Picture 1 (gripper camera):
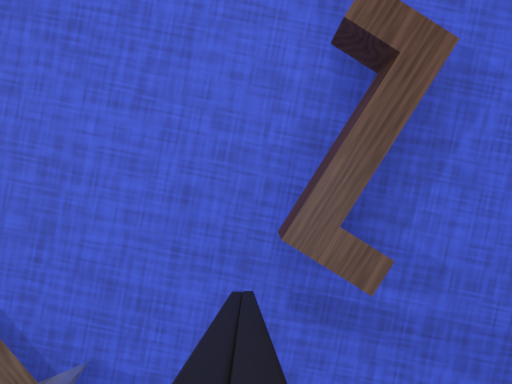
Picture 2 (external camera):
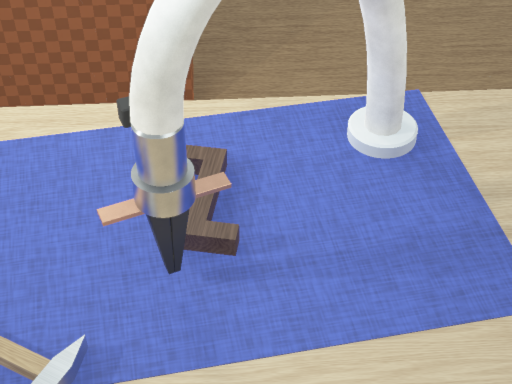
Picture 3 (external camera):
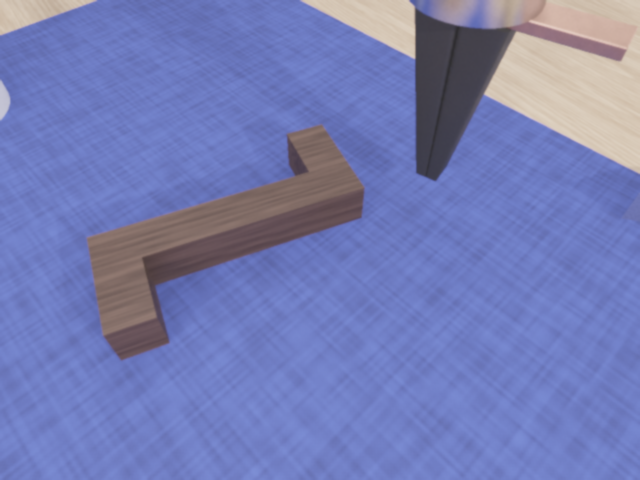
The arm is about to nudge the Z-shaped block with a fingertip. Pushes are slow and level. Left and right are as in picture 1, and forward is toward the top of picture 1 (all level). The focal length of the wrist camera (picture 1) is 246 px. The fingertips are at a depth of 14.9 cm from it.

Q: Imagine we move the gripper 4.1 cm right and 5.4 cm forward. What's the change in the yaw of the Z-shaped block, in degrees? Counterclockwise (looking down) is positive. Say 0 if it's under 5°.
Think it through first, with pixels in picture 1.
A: The push goes from (242, 303) to (311, 214).
In picture 1, it goes mostly up.
The center of mass is at (360, 144). Projected to the push's height, it's at (365, 142).
The push's line passes through the center of mass.
Pushing up, through the center of mass, slides it with almost no turn.
Answer: 0

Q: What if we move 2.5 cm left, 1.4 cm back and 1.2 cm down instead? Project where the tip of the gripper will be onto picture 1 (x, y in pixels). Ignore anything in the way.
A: (206, 316)

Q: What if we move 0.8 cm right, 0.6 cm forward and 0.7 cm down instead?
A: (255, 289)
